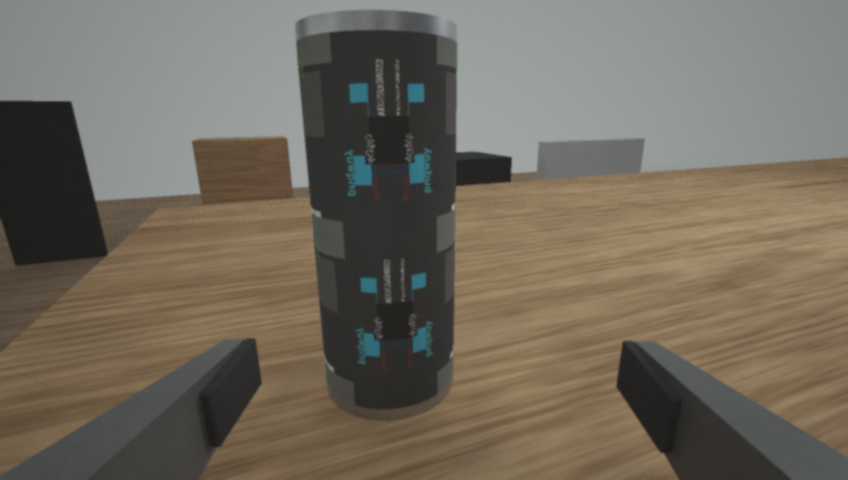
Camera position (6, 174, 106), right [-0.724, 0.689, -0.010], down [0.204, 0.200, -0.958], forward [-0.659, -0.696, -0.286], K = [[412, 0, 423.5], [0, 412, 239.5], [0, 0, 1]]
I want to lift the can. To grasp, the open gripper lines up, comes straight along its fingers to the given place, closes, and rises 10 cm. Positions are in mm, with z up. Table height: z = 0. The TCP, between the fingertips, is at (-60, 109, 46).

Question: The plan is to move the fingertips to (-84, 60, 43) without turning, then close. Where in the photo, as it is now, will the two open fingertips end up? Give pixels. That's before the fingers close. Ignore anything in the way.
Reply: (268, 289) and (510, 289)

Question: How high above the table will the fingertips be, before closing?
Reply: 43 mm

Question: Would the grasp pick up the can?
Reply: Yes.

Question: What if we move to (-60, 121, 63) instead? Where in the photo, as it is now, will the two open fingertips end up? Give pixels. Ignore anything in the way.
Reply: (273, 314) and (682, 315)

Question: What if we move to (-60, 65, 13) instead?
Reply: (220, 391) and (479, 394)
